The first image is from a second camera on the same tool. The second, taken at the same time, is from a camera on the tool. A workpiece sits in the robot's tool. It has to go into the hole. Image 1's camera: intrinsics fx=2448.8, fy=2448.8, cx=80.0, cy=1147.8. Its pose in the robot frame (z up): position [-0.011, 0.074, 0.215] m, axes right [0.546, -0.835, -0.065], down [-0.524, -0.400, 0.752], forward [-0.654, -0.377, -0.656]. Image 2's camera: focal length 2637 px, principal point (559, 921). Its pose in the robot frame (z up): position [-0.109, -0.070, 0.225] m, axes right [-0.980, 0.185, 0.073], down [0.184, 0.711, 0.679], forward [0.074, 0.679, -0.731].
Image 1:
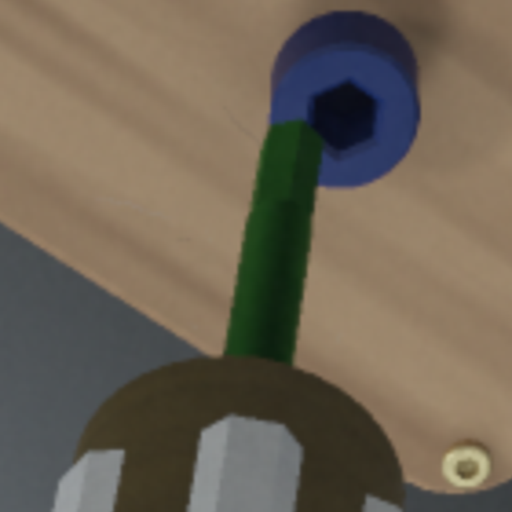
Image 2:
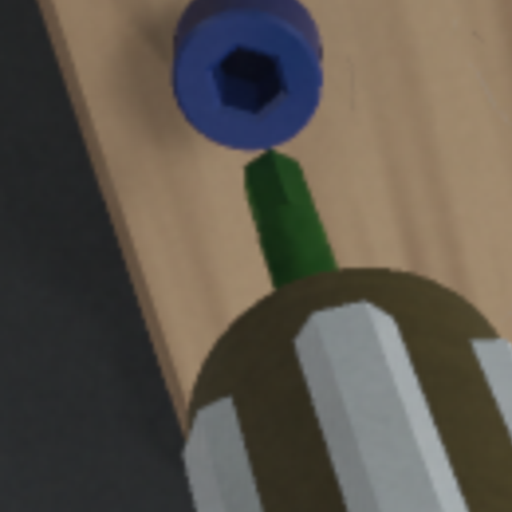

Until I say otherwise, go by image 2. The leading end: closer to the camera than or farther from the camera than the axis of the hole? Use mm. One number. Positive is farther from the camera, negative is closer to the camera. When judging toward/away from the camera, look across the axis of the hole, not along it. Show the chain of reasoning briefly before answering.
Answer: Image 2: leading end at (271, 177), hole at (247, 83)
Image 1: leading end at (292, 144), hole at (344, 119)
Let g be the gap along the axis, d the offset away from image 2's camera, and s the offset to the right in image 2
s ≈ 2.0 mm
In image 2 it looks 6.7 mm out along the axis: 0.43 g + 0.9 d - 0.01 s = 6.7
In image 1 it looks 1.5 mm out along the axis: 0.44 g - 0.73 d + 0.52 s = 1.5
Solving: g = 7.5 mm, d = 3.9 mm
Final answer: +3.9
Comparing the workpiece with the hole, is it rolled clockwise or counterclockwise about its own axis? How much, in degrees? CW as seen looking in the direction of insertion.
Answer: 11° clockwise
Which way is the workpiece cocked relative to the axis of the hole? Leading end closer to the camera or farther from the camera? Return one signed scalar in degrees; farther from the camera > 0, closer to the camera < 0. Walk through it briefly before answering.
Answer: Leading end at (271, 177)
30 mm back along its center line: (335, 365)
If it were straight, that would be at (268, 386)
The difference has a component of 20.9 px closer to the camera
At about 12.88 px/mm, that's 20.9 / 12.88 = 1.6 mm
Its rear end leans asin(1.6 / 30) = 3° that way, so its leading end points farther from the camera
Final answer: +3
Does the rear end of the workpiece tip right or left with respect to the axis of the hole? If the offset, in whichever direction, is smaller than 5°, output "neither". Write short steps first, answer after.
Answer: Leading end at (271, 177)
30 mm back along its center line: (335, 365)
If it were straight, that would be at (268, 386)
The difference has a component of 66.5 px right
At about 14.83 px/mm, that's 66.5 / 14.83 = 4.5 mm
Its rear end leans asin(4.5 / 30) = 9° that way, so its leading end points left
Final answer: right
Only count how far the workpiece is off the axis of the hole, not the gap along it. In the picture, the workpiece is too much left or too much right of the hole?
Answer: Too much right
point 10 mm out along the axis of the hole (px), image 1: (345, 184)
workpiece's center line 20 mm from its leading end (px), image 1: (264, 317)
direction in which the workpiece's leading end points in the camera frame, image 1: [0.14, -0.83, 0.54]
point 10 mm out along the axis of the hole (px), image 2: (245, 143)
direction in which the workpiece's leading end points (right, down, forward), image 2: [-0.23, -0.63, 0.74]
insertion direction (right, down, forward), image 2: [-0.07, -0.68, 0.73]
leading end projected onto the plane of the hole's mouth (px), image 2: (272, 132)
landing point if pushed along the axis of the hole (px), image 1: (293, 97)
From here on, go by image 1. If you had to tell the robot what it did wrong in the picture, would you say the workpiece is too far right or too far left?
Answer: I'd say it's too far left.
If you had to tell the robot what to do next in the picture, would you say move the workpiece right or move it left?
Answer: I'd say move it right.
